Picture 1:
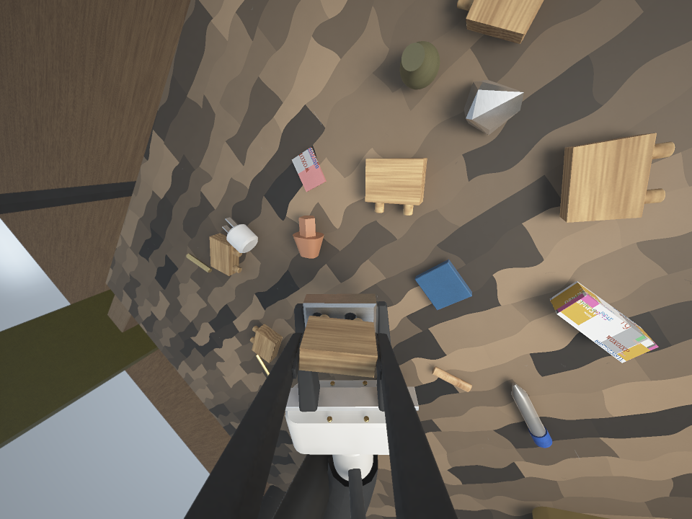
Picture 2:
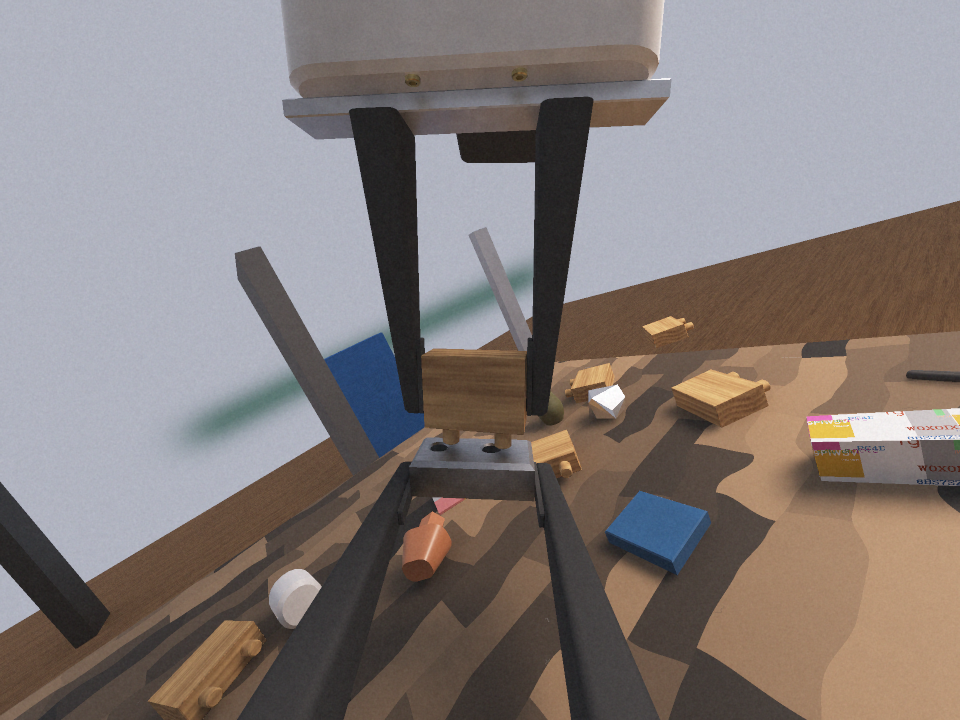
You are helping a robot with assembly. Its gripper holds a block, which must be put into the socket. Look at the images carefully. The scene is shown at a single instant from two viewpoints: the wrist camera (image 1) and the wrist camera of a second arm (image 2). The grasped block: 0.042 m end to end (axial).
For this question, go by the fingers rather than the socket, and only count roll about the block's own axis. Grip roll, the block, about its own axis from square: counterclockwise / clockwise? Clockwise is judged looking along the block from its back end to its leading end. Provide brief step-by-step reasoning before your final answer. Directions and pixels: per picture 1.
Across its leading end, its midline runs from (319, 318) to (362, 322)
Square in the fingers, that would run from (319, 320) to (363, 320)
So it's rolled about 7° clockwise
Answer: clockwise
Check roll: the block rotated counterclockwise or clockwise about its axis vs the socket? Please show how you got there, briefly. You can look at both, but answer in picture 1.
Across its leading end, its midline runs from (319, 318) to (362, 322)
Matched to the socket, that would run from (319, 320) to (363, 320)
So it's rolled about 7° clockwise
Answer: clockwise
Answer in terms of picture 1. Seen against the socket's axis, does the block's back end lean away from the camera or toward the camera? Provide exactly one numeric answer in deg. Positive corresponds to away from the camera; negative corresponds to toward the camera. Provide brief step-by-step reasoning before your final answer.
Leading end at (341, 320)
30 mm back along its center line: (338, 349)
If it were straight, that would be at (338, 349)
The difference has a component of 0.0 px toward the camera
At about 1.34 px/mm, that's 0.0 / 1.34 = 0.0 mm
Its back end leans asin(0.0 / 30) = 0° that way
Answer: 0
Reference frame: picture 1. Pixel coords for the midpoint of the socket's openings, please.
(333, 318)
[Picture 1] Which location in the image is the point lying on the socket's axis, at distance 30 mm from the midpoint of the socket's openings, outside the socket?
(329, 346)
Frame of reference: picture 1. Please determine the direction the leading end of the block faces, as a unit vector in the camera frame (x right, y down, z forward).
[0.03, -0.35, 0.93]
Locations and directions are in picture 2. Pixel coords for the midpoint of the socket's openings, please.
(464, 447)
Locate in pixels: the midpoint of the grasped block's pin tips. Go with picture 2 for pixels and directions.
(476, 443)
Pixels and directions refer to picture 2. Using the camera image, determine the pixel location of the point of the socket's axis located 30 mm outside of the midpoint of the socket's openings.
(463, 384)
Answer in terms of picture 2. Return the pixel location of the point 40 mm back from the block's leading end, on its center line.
(475, 357)
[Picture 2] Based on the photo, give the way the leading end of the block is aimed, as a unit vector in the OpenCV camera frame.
[0.01, 0.98, 0.22]
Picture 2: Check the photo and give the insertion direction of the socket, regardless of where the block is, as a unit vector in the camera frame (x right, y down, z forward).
[0.01, 0.98, 0.22]
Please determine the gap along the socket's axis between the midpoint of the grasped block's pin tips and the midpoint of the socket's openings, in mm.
2.0 mm
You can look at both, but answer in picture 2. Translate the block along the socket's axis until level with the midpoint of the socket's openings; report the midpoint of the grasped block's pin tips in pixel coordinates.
(476, 447)
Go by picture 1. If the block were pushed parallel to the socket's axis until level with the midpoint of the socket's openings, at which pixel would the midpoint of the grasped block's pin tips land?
(341, 318)
